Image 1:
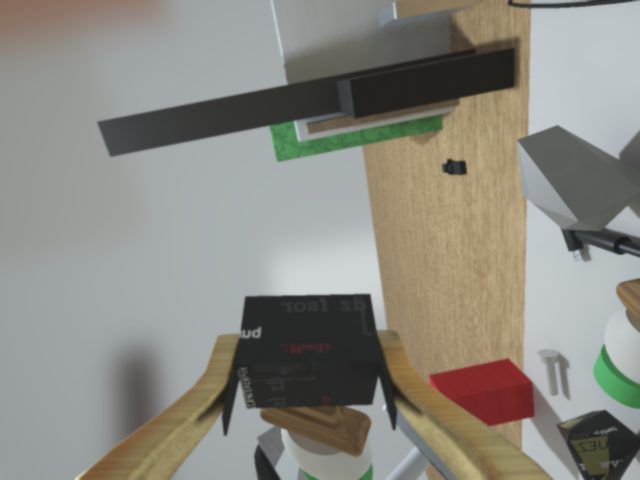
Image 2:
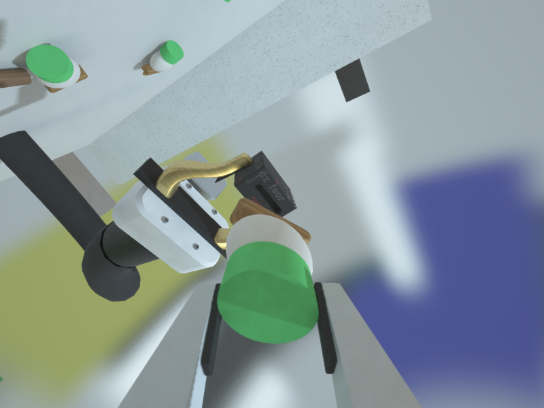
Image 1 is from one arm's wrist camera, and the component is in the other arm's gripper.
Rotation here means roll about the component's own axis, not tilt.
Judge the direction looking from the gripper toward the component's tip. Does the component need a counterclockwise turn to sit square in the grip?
yes
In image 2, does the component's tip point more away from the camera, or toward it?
away
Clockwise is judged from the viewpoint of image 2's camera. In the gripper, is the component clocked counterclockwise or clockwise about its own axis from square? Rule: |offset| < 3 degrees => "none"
clockwise
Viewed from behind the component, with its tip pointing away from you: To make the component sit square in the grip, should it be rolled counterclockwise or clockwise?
counterclockwise
